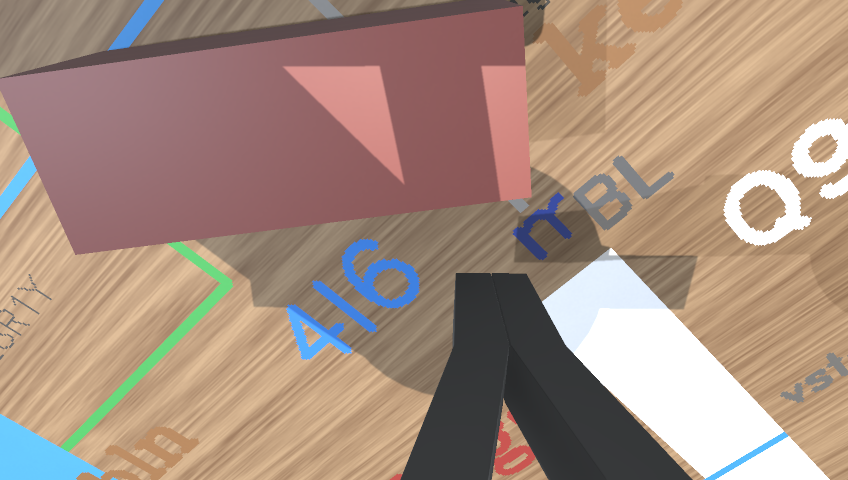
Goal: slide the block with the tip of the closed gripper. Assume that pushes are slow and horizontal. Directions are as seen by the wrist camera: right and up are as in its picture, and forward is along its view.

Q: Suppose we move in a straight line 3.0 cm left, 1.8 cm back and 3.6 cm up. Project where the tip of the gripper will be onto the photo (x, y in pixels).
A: (326, 101)

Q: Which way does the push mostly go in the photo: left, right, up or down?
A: up

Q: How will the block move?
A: It slides, and turns counterclockwise by about 25° (seen from above).

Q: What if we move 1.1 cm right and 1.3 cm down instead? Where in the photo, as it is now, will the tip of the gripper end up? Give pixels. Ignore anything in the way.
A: (541, 363)

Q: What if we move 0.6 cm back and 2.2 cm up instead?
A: (491, 191)
